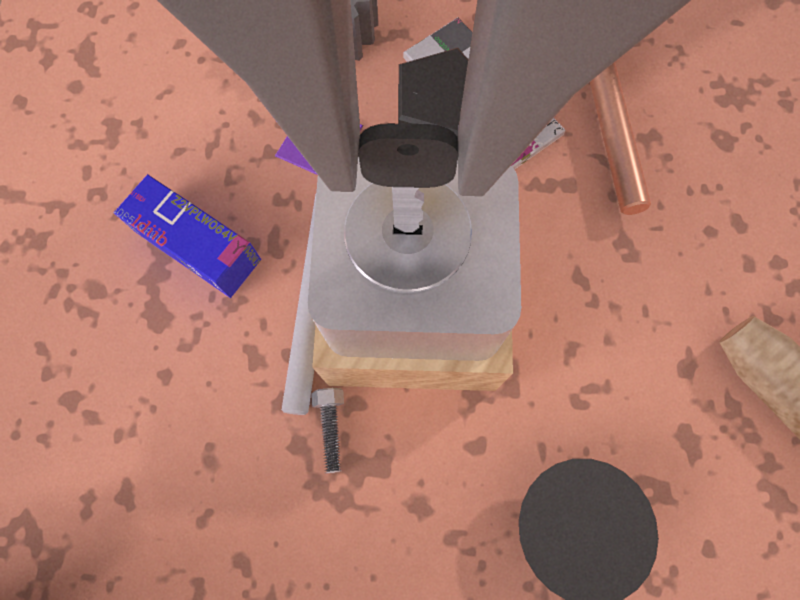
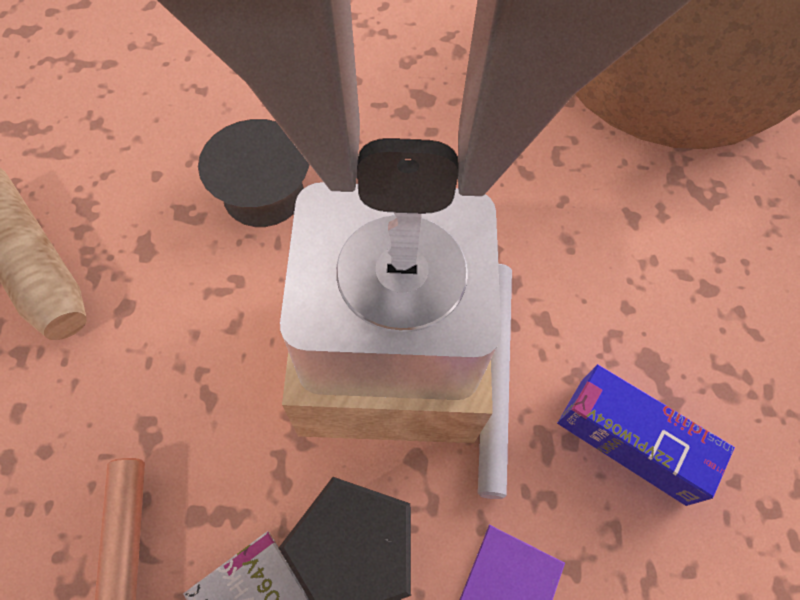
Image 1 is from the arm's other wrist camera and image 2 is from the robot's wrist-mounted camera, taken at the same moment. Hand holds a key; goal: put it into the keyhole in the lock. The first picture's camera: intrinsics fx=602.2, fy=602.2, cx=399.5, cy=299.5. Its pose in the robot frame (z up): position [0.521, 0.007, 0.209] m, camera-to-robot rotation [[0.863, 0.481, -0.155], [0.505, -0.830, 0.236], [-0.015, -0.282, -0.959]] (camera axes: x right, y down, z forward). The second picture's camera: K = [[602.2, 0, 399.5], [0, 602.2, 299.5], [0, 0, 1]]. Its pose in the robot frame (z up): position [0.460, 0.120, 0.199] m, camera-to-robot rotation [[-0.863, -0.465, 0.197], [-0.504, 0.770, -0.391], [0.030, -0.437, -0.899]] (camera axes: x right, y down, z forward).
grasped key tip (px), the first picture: [408, 227]
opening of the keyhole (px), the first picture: [407, 229]
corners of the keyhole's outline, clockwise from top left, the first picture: [392, 224], [422, 225], [422, 235], [392, 234]
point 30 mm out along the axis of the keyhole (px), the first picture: [407, 170]
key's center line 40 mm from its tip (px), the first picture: [408, 139]
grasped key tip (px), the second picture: [401, 265]
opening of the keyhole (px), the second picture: [402, 268]
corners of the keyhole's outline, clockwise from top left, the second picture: [386, 263], [417, 264], [417, 274], [386, 273]
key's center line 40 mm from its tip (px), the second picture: [408, 156]
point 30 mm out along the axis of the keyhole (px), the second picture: [407, 194]
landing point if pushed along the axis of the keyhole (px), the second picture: [401, 268]
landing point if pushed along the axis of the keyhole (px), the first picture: [408, 230]
